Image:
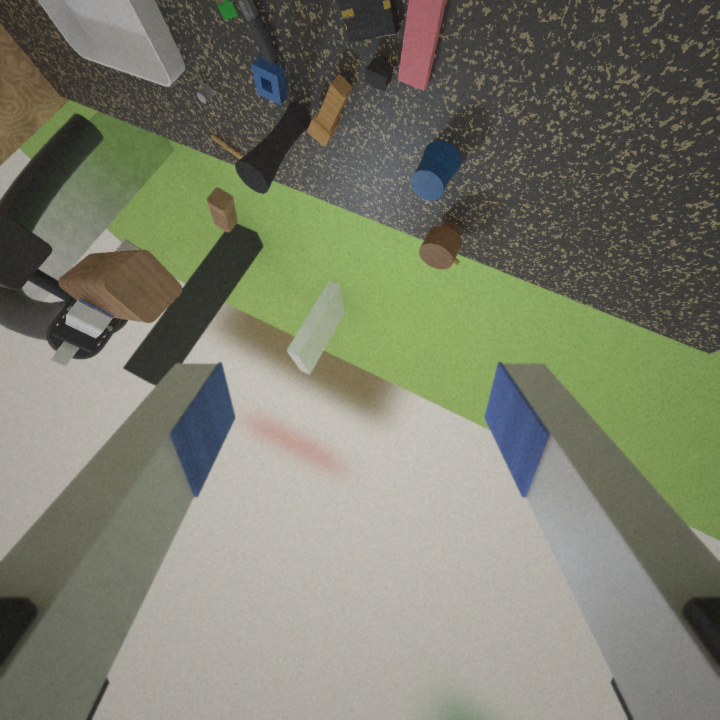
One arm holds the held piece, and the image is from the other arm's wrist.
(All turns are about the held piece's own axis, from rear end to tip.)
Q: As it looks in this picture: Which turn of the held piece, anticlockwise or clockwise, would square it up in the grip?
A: Anticlockwise
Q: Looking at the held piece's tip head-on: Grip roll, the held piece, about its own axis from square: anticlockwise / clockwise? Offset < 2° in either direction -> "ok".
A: Clockwise
